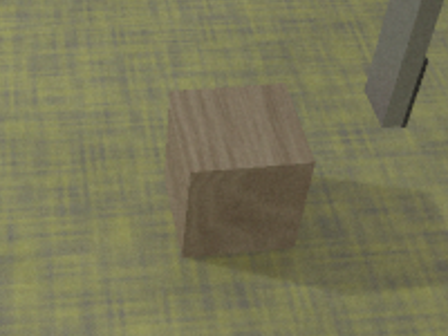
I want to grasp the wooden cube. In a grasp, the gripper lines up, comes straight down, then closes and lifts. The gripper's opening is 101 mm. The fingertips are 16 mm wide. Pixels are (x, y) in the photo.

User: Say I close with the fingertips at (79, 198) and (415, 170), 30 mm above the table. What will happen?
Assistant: It's held firmly, and lifts cleanly.
